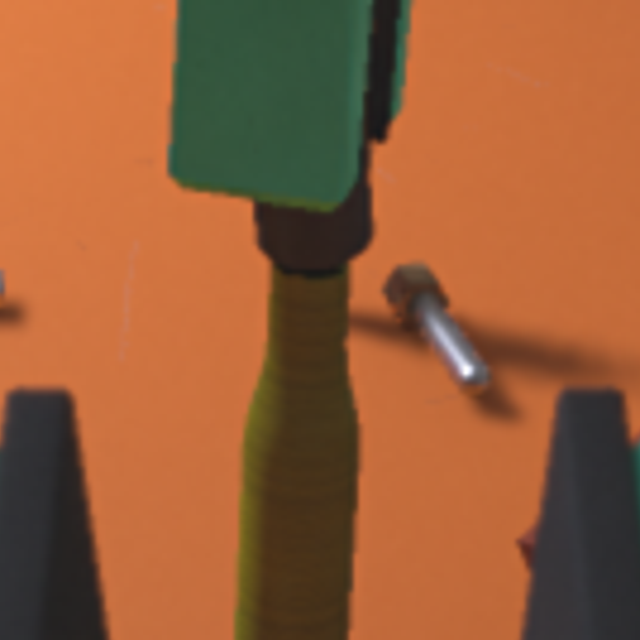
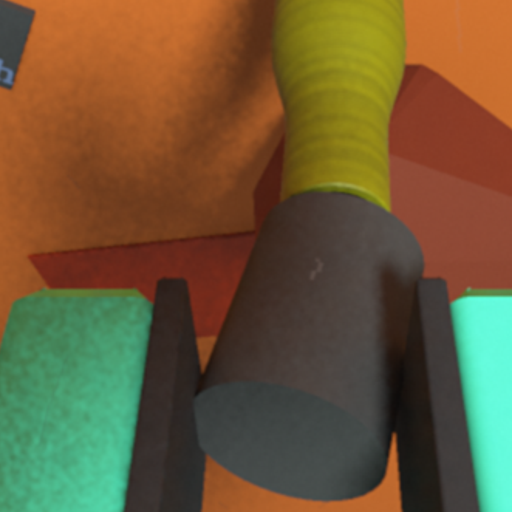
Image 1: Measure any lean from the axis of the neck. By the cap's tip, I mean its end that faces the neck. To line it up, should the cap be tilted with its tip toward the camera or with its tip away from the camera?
Tilt it 11° with its tip toward the camera.
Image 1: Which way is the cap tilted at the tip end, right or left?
Right
